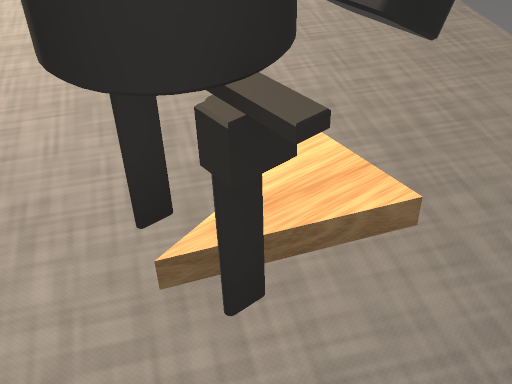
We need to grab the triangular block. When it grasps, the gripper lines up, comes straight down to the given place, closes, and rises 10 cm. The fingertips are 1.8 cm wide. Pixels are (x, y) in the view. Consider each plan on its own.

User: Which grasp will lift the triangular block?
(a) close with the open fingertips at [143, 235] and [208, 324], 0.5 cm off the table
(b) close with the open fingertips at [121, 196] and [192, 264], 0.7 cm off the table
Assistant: (a)
